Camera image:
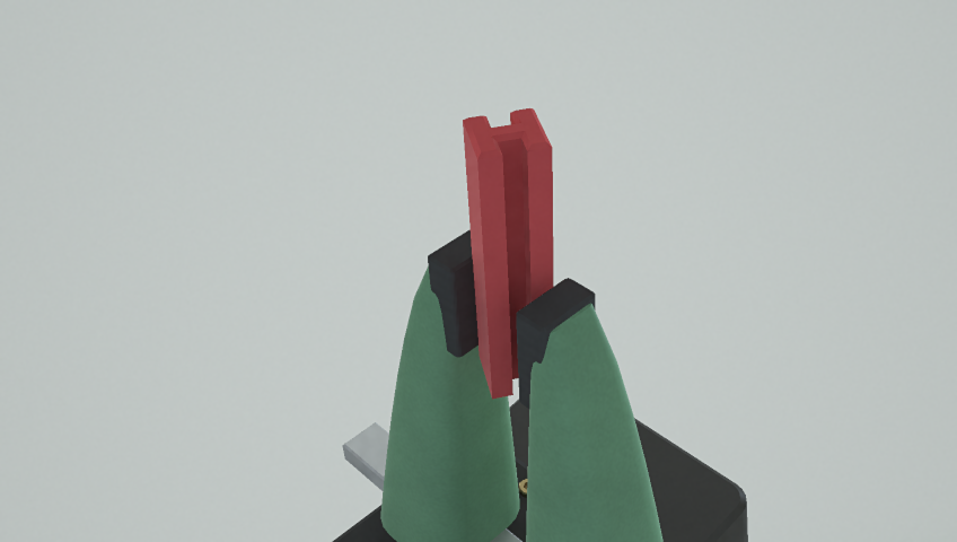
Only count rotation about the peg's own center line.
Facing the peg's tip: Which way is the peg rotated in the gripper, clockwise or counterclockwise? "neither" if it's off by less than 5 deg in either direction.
clockwise
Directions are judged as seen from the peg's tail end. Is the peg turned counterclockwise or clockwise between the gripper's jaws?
counterclockwise
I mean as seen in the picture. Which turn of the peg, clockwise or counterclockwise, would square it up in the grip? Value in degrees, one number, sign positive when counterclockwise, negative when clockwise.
31.8
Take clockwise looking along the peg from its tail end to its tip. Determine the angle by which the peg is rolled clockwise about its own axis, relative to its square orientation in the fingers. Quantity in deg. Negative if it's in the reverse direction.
-31.8
